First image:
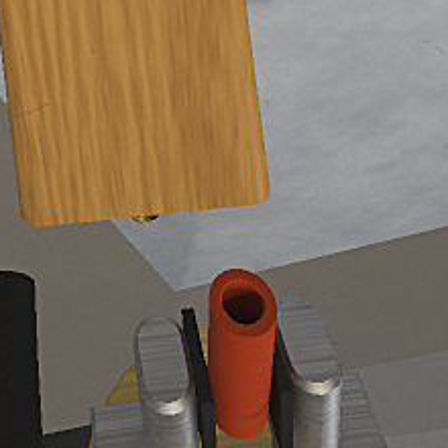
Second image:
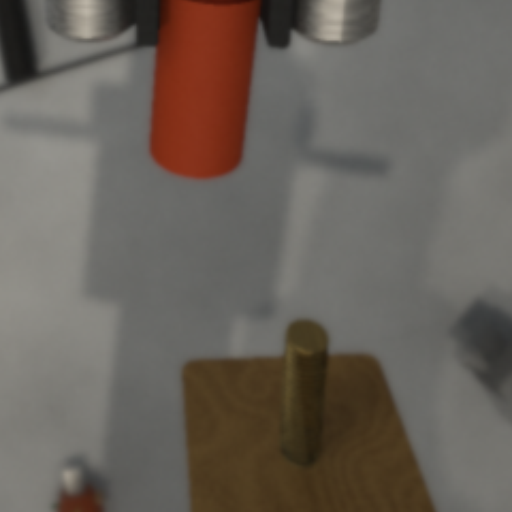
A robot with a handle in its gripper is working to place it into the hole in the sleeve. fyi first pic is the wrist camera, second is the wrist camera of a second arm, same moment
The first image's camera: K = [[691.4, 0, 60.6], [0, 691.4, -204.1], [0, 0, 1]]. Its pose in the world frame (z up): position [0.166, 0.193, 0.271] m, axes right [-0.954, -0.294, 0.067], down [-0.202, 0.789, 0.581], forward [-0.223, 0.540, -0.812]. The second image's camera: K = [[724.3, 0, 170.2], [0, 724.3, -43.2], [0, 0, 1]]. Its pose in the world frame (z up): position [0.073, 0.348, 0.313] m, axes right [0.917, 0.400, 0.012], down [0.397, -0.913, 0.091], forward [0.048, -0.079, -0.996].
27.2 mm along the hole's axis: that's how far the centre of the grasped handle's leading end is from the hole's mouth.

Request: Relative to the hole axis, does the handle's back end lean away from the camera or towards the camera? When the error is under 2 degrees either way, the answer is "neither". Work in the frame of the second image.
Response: neither

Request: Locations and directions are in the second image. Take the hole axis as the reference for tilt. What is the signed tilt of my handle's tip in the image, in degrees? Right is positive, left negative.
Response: -4°

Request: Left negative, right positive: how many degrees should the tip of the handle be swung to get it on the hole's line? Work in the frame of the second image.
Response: 4°

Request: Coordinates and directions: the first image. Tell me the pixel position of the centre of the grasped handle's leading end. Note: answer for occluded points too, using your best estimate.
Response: (144, 206)

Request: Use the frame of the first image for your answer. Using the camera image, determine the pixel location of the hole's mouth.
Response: (242, 301)

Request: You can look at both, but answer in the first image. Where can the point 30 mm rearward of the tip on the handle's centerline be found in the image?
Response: (126, 64)

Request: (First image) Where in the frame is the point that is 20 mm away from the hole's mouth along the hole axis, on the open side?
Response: (247, 222)

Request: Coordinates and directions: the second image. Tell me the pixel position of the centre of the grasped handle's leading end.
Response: (307, 334)

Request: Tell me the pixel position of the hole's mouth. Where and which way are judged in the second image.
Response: (195, 149)

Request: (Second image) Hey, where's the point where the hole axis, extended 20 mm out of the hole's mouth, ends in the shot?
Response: (183, 279)

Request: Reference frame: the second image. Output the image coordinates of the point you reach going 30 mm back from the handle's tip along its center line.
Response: (296, 495)

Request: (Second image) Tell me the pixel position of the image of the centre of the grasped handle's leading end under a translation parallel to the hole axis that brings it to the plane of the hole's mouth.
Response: (336, 163)

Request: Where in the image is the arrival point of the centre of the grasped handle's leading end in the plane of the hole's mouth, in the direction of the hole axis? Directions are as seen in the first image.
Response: (146, 317)

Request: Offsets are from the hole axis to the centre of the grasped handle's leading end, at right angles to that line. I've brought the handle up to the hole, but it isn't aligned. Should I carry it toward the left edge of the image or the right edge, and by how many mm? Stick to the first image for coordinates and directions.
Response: The right edge, 16.4 mm

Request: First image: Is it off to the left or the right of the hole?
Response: left
